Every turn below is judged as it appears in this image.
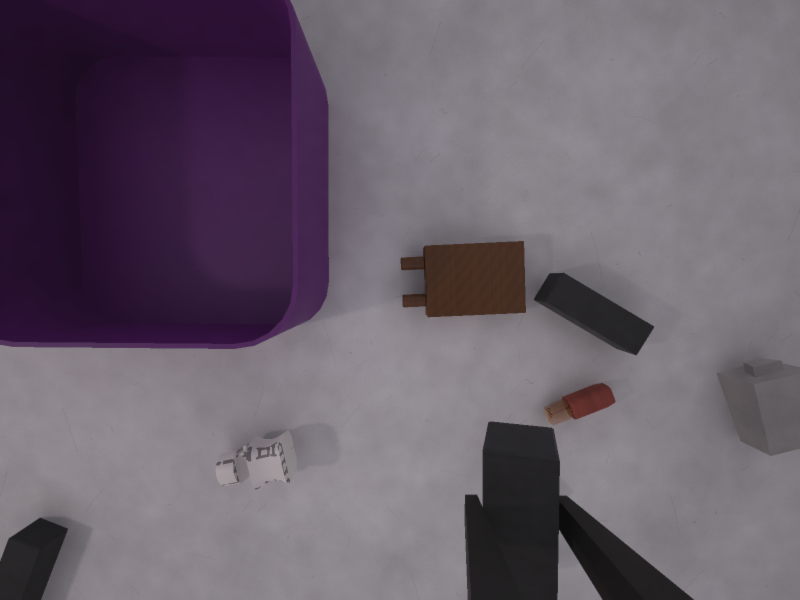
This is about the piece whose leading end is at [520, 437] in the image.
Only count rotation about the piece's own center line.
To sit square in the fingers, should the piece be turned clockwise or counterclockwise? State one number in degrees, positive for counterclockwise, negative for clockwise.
18
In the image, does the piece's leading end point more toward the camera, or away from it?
toward
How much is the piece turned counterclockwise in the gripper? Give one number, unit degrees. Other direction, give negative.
-18
